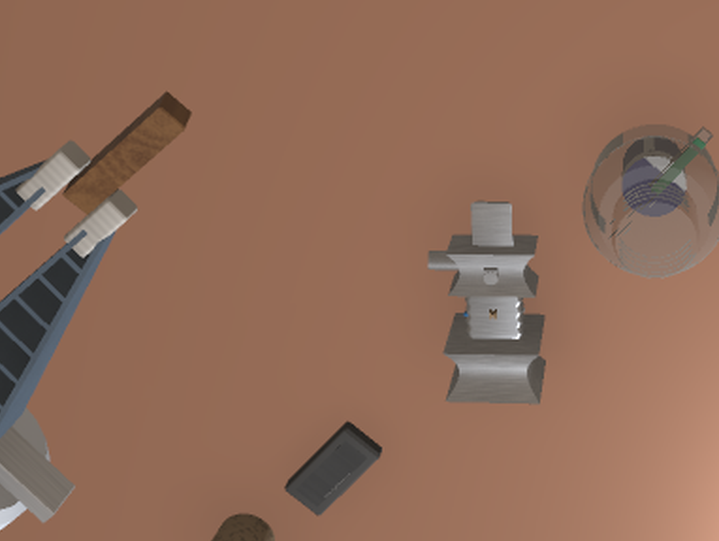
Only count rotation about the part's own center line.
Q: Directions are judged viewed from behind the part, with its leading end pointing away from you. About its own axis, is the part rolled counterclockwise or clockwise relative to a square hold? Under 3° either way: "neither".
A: Clockwise
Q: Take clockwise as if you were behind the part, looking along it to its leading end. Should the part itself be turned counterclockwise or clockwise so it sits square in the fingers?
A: Counterclockwise
